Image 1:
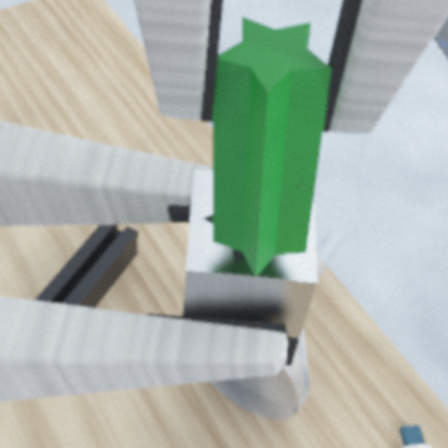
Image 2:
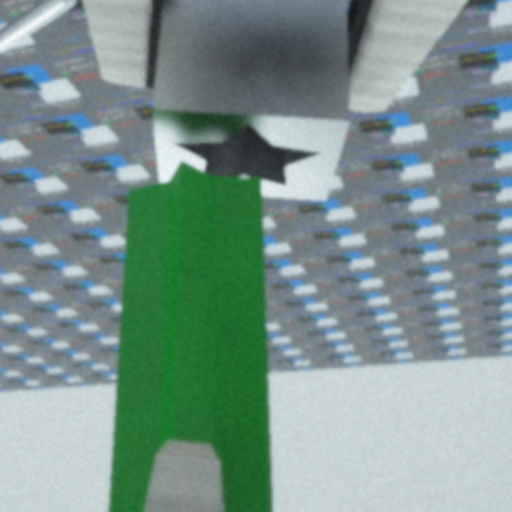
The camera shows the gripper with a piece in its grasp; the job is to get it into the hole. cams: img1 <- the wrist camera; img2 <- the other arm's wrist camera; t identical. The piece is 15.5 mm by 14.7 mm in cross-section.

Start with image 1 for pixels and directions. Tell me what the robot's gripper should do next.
Swing the piece's tail end 4° to the right and 3° nearer to the camera, pivoting on its tip. Turn it 14° clockwise, as seen from its tail end. Move the piece 2 mm to the left and 5 mm further from the camera. Then slide it straight in.
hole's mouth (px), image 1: (252, 222)
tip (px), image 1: (260, 235)
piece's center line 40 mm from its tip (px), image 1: (272, 54)
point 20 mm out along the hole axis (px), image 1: (265, 151)
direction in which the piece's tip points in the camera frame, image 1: [0.03, 0.74, 0.68]
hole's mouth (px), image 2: (245, 158)
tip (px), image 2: (199, 193)
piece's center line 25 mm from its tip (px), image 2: (196, 424)
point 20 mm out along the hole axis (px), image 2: (238, 334)
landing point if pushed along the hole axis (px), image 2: (201, 159)
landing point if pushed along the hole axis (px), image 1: (257, 249)
